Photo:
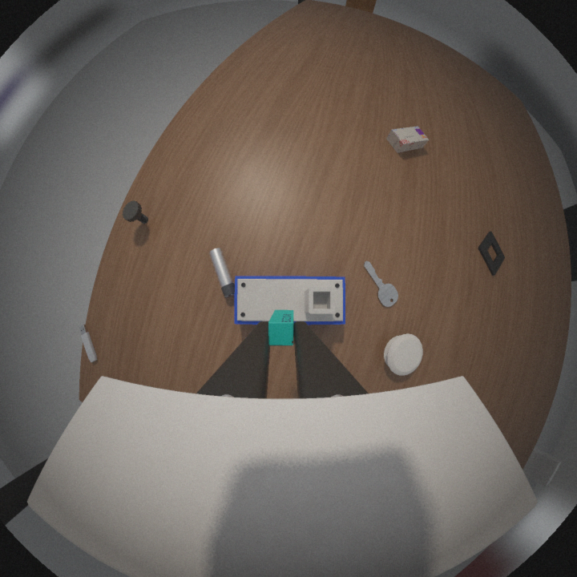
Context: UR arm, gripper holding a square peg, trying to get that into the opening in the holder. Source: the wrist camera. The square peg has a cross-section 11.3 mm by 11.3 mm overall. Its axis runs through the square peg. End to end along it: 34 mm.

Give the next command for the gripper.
Swing the square peg's tail end 3.3° right and 9.5° up in the image, pivoting on its tip. Shift the square peg 28 mm right and 12 mm up in the image. Then guide it straight in.
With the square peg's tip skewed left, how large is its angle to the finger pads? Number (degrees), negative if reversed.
-3.2
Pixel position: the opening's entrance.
(321,300)
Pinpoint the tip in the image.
(284,319)
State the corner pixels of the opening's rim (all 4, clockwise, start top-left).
(313,291), (330,291), (330,308), (313,309)
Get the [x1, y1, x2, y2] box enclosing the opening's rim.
[313, 291, 330, 309]
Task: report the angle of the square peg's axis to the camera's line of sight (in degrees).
12.4°
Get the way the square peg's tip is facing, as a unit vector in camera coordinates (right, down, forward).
[0.06, -0.08, 1.00]
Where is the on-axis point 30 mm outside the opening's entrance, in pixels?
(330,298)
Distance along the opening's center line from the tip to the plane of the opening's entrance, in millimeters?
Can't tell exactly from nearly end-on: probably 23 to 41 mm. A look from the side would settle it.
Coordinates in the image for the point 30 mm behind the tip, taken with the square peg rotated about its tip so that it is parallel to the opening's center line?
(285,321)
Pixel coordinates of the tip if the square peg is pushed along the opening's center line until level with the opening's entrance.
(283,317)
